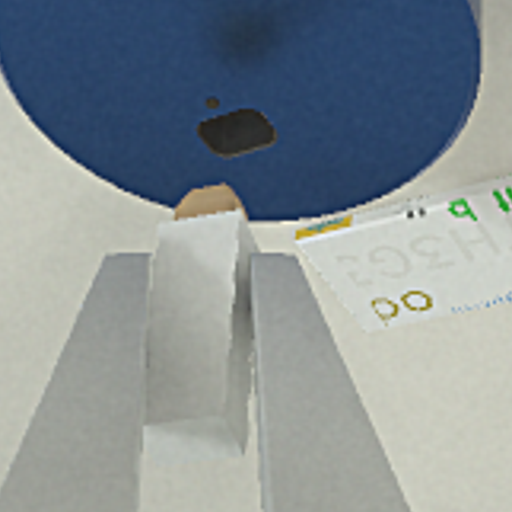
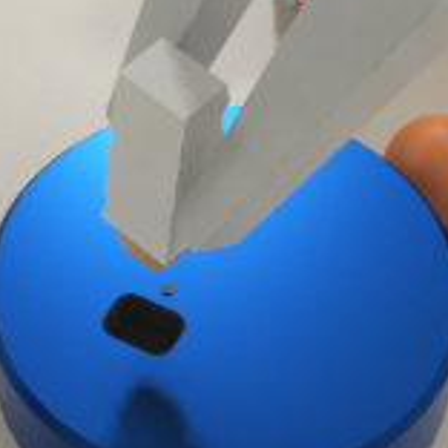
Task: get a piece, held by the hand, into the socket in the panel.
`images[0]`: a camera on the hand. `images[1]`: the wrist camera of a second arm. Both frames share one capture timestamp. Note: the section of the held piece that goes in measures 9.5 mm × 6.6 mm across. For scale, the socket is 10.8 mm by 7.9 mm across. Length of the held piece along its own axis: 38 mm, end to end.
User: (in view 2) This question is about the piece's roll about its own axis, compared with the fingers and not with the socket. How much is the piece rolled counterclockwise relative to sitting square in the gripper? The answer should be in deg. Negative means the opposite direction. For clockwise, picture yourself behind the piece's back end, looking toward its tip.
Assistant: 18

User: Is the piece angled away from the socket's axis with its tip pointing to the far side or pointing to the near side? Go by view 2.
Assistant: far side

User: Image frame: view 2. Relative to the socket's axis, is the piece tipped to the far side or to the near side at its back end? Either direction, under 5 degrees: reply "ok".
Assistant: ok

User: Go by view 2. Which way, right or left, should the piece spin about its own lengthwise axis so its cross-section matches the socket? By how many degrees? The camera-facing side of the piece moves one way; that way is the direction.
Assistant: right, 13 degrees

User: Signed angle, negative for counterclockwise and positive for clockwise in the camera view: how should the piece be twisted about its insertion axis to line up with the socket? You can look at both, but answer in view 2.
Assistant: -13°

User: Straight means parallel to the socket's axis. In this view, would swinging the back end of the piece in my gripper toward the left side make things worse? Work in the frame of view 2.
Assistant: No

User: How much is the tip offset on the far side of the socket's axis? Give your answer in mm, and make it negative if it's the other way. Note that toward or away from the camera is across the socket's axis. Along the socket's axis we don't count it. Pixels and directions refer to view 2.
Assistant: 2.3

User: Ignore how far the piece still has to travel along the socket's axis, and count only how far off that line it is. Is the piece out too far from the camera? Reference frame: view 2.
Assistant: Yes
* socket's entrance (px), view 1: x=237, y=133
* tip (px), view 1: x=213, y=197
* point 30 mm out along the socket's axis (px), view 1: x=207, y=302
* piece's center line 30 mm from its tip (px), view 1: x=195, y=380
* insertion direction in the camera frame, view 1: [0.15, -0.63, 0.76]
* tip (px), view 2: x=149, y=253
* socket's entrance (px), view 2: x=143, y=324
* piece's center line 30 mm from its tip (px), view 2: x=167, y=120
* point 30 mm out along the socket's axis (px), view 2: x=142, y=195
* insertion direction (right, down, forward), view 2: [0.09, 0.64, 0.76]
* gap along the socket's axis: 14.0 mm
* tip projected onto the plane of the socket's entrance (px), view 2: x=150, y=311
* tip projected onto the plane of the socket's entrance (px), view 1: x=226, y=123
